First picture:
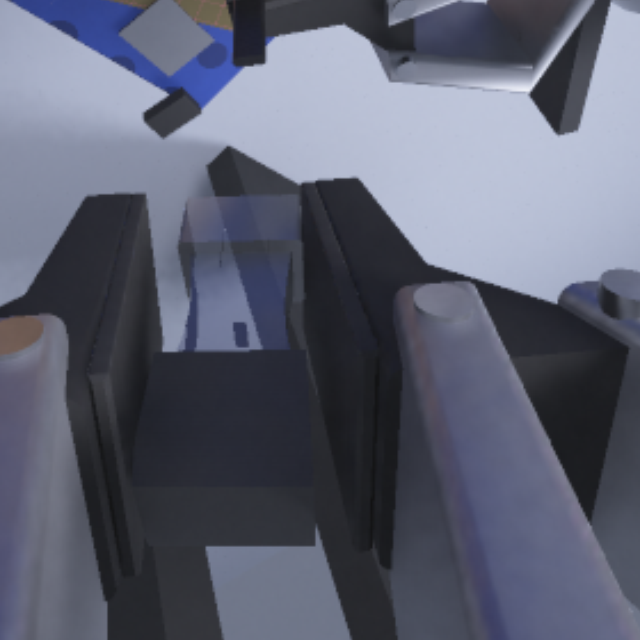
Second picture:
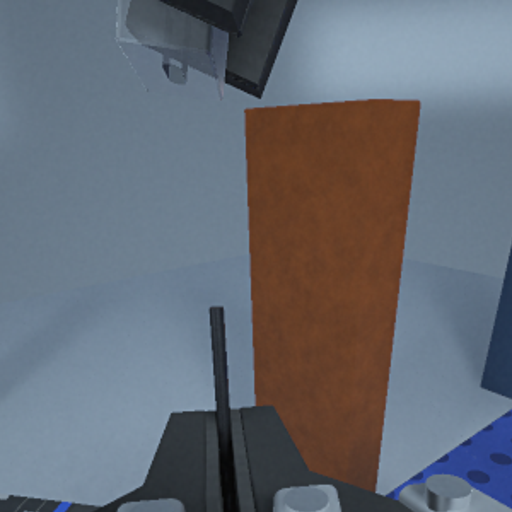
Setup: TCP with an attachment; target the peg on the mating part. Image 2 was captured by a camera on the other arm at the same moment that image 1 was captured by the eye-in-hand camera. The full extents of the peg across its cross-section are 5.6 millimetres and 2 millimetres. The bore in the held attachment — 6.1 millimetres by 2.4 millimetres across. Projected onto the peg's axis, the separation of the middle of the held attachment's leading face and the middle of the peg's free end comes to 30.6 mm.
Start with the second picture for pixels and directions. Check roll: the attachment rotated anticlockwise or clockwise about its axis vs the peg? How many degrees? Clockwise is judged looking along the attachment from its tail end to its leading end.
clockwise, 4.2 deg
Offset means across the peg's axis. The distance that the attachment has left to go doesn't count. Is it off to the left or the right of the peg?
left
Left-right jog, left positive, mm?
-3.5 mm
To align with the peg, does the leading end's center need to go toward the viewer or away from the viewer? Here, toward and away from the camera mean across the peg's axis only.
toward
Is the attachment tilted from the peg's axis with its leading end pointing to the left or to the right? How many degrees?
left, 9.9 deg
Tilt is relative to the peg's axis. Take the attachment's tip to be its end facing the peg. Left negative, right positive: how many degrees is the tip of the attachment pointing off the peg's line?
-9.9°
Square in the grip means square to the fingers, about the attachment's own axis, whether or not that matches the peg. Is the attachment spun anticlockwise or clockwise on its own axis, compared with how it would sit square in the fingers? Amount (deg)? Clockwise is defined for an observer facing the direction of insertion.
anticlockwise, 3.0 deg
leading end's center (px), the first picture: (246,226)
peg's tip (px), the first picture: (249,61)
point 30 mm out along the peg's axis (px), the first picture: (250,205)
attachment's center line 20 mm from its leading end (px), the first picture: (237,352)
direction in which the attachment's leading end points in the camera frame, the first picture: [0.03, -0.62, 0.79]
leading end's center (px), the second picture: (174,74)
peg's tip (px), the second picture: (216,307)
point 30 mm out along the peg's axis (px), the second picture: (201,75)
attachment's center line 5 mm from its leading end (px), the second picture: (178,32)
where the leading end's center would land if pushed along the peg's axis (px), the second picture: (192,308)
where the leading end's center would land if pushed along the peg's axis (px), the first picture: (246,79)
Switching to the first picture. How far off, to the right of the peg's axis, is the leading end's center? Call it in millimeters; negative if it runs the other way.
-0.6
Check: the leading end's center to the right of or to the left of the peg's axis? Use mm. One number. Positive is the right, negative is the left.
-0.6
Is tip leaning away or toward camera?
away
